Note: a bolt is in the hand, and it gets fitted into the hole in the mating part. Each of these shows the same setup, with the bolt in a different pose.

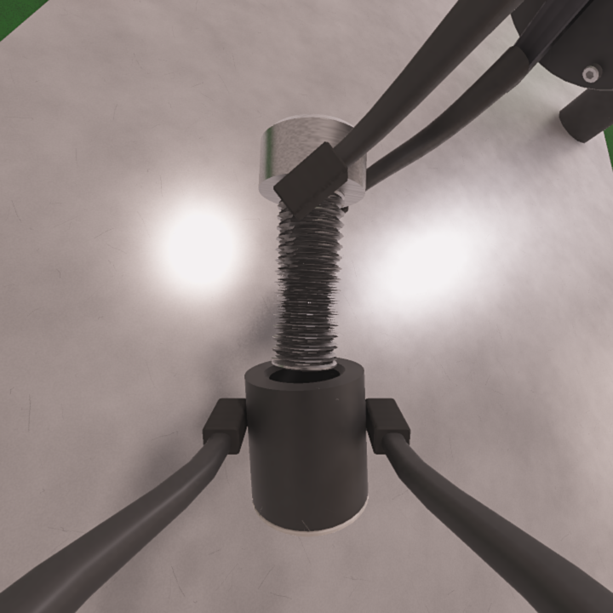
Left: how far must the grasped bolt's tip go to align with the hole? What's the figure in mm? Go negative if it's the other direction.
0.0
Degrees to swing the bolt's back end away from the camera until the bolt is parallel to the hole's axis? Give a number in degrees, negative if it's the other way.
-4

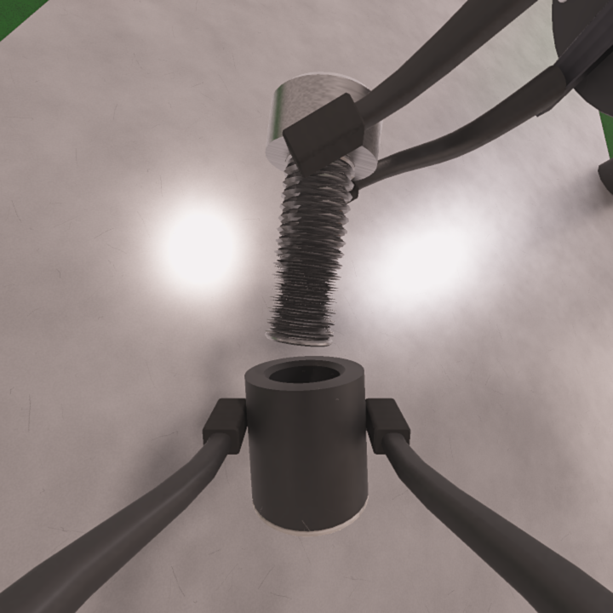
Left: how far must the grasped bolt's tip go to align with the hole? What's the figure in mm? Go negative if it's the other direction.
-1.3
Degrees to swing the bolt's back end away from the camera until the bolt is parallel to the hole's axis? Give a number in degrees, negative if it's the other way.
-2

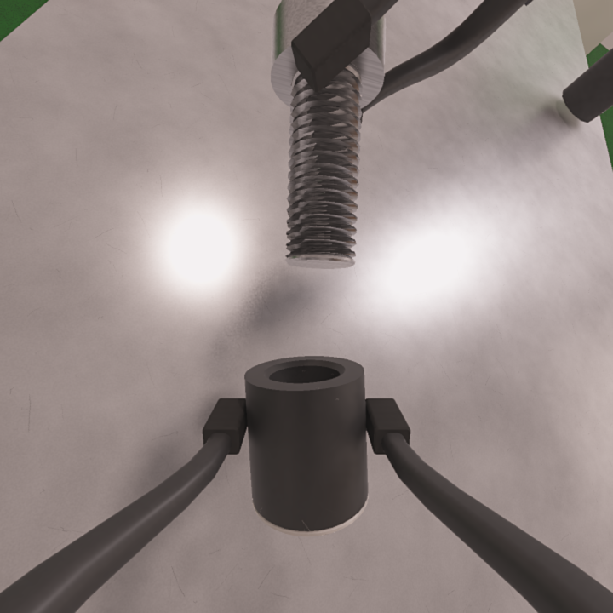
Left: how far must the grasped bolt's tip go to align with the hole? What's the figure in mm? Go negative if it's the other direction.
5.9
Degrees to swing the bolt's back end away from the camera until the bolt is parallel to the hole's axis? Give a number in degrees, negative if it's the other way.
-5

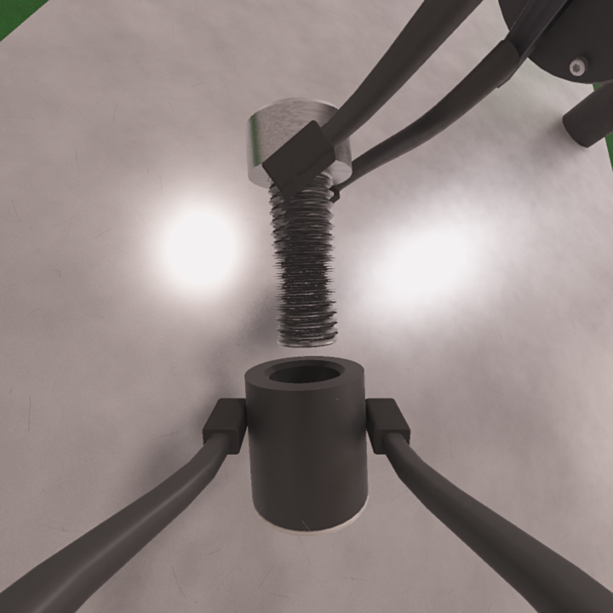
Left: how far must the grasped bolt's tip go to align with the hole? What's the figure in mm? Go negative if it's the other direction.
1.4
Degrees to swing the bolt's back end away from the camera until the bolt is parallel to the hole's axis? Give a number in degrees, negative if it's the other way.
0

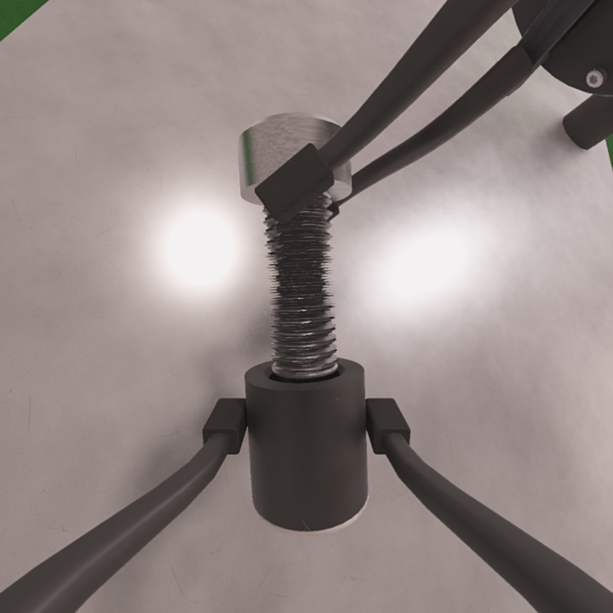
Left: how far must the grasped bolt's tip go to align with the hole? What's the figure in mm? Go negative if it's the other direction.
0.2
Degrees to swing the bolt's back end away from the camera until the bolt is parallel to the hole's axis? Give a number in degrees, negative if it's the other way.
0

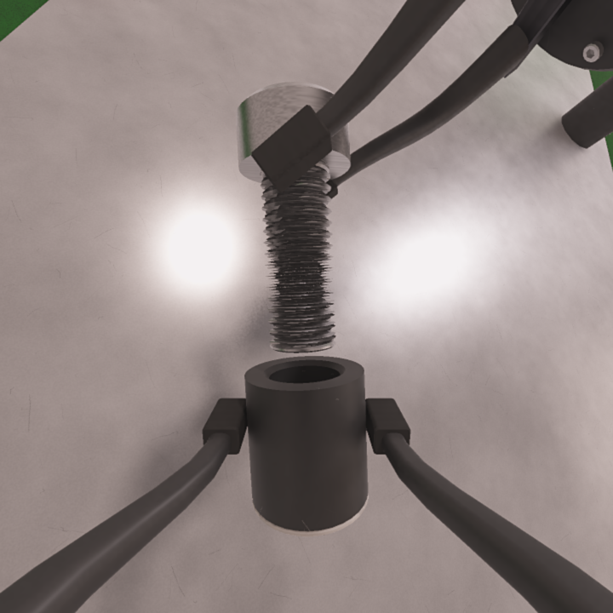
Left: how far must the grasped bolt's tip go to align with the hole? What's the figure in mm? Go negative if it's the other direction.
0.0
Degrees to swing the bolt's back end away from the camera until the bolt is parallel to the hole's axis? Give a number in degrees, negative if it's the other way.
0

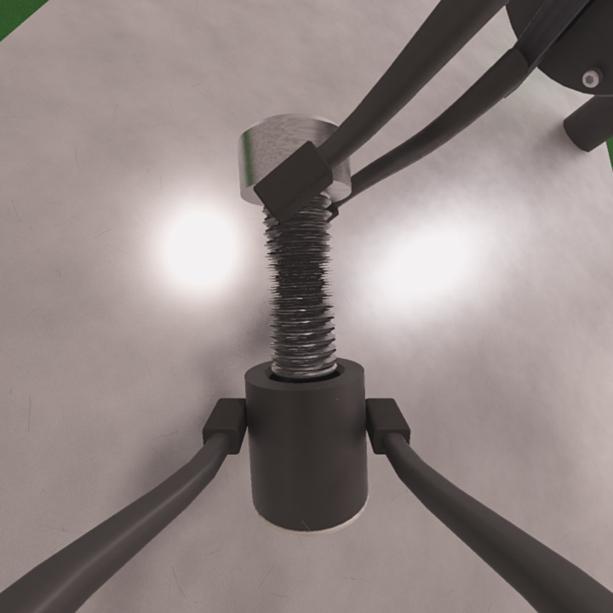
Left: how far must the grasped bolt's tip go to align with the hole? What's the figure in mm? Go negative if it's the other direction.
0.0
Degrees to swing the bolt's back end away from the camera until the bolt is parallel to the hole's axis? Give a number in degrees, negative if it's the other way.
0
